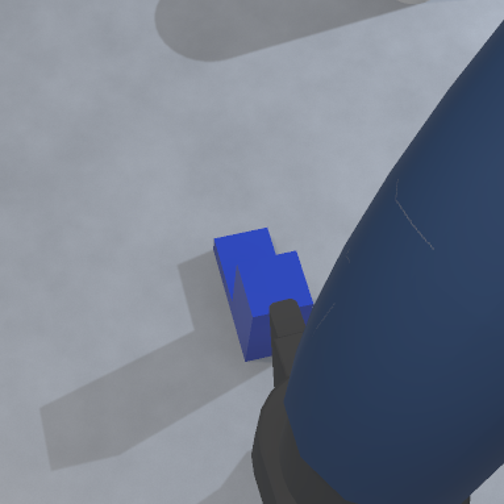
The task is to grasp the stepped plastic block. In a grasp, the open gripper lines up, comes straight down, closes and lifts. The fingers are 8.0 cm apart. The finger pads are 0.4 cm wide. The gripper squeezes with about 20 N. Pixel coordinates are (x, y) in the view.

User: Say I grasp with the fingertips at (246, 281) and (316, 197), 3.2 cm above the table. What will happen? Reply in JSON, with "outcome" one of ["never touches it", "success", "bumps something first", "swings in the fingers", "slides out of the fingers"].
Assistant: {"outcome": "bumps something first"}
